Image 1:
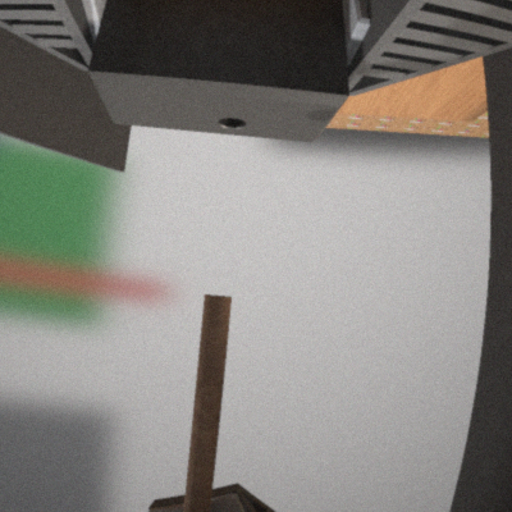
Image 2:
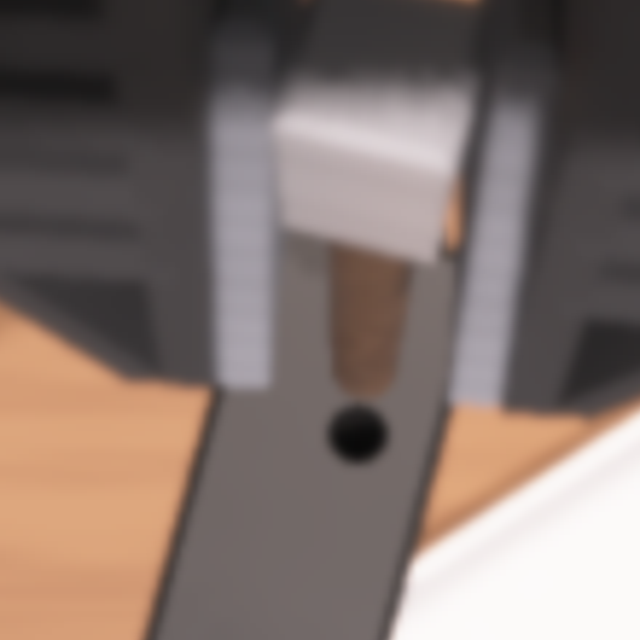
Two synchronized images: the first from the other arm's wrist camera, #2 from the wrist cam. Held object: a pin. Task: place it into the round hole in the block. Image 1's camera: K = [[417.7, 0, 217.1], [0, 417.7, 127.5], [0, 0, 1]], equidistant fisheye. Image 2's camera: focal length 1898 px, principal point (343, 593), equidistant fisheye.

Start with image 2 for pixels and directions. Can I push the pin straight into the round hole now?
Yes. It's lined up and straight, so push it straight in.
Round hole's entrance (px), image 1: (232, 123)
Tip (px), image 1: (218, 295)
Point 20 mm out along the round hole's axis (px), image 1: (222, 244)
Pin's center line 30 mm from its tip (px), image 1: (200, 474)
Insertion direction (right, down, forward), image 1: [0.09, -0.93, 0.36]
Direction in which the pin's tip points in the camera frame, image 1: [0.09, -0.93, 0.37]
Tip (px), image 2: (364, 366)
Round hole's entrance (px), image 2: (357, 434)
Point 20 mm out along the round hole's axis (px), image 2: (362, 389)
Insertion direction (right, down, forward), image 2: [-0.01, 0.07, 1.00]
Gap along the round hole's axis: 2.79 cm
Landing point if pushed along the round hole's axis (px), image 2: (358, 434)
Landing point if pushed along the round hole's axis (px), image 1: (232, 123)
